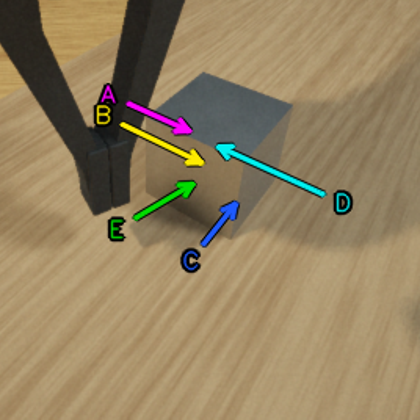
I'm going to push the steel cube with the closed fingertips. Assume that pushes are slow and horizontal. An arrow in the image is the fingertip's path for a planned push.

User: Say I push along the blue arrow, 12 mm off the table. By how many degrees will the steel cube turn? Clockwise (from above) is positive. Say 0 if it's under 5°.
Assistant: -25

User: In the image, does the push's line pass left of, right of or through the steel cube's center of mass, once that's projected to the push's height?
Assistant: Right of it

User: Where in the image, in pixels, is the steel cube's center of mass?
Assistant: (215, 151)

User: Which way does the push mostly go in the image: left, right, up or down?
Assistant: up
